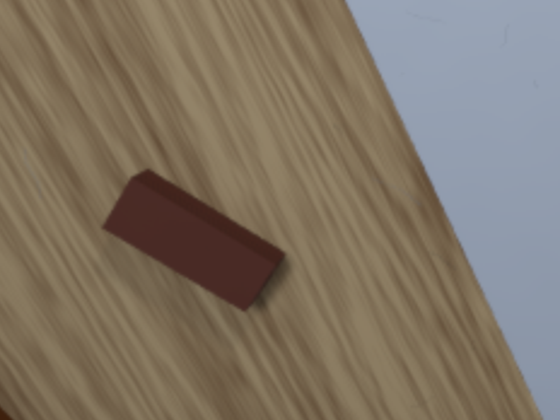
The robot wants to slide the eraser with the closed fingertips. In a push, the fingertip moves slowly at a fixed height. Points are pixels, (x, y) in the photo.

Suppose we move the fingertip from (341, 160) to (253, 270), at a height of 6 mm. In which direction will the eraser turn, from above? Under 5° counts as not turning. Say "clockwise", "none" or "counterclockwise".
clockwise
